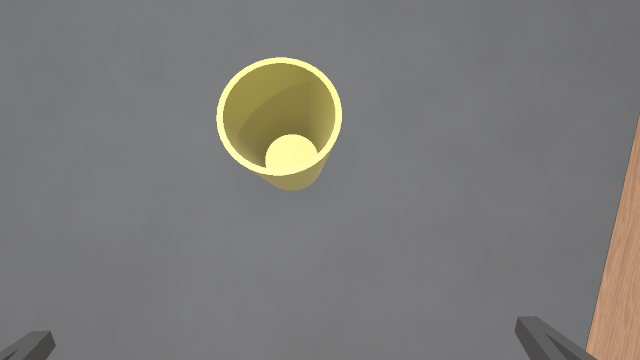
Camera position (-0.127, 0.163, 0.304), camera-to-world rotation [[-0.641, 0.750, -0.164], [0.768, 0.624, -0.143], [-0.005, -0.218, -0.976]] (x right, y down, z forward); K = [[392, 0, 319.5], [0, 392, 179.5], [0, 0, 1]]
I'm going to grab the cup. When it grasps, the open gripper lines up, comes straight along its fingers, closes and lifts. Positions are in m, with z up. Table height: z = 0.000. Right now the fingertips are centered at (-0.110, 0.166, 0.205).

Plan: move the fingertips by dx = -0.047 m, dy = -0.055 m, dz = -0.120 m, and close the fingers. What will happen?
It slips out as the fingers close.

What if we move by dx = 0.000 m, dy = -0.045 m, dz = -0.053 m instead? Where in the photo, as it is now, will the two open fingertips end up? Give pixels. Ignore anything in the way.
(65, 234) and (351, 225)

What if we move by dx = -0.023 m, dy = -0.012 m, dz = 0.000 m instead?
(88, 231) and (525, 218)

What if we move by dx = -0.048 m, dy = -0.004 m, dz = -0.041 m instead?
(221, 201) and (524, 192)

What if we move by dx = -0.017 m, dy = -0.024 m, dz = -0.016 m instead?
(76, 226) and (452, 215)

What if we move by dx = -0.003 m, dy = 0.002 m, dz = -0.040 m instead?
(142, 314) and (469, 304)
